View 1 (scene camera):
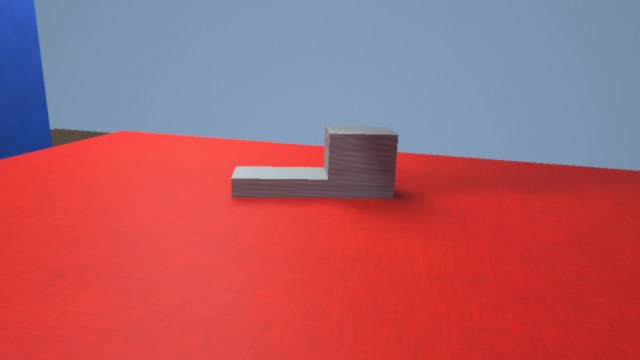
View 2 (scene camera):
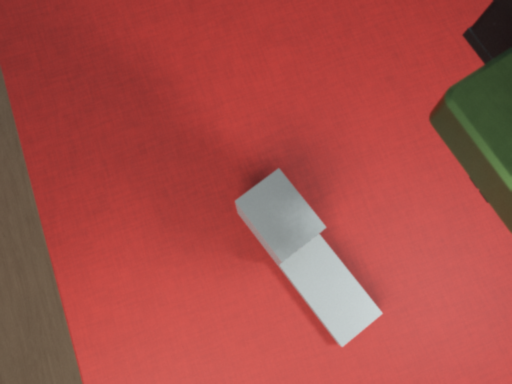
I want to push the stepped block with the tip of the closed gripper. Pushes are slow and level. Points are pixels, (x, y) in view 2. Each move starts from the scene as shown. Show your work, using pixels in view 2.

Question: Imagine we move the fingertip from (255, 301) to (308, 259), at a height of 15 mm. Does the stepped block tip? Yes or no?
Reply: Center of mass: (293, 240)
The push is 15 mm up, and the edge of the base is 26 mm past the center of mass.
Tipping takes table friction over about 1.7, and most tables have less.
Answer: No

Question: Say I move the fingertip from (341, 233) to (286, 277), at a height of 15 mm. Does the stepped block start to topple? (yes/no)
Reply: Center of mass: (293, 240)
The push is 15 mm up, and the edge of the base is 26 mm past the center of mass.
Tipping takes table friction over about 1.7, and most tables have less.
Answer: no

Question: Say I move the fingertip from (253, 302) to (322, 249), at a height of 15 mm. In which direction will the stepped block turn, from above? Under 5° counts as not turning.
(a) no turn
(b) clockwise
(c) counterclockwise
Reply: Center of mass: (293, 240)
Looking along the push, its line passes 21 mm right of the center of mass.
Pushing on the right turns it counterclockwise.
Answer: c

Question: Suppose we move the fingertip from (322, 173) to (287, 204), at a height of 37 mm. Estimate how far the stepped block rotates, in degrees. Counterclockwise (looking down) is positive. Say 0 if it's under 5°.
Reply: Center of mass: (293, 240)
Looking along the push, its line passes 26 mm right of the center of mass.
Pushing on the right turns it counterclockwise.
Answer: 13

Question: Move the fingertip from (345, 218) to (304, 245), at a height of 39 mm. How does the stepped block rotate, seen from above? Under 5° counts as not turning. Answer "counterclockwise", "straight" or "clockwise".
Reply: Center of mass: (293, 240)
Looking along the push, its line passes 9 mm left of the center of mass.
Pushing on the left turns it clockwise.
Answer: clockwise

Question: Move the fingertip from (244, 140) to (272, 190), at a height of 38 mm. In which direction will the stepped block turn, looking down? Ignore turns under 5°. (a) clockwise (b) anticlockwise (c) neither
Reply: Center of mass: (293, 240)
Looking along the push, its line passes 3 mm left of the center of mass.
That leaves almost no lever to turn it.
Answer: c
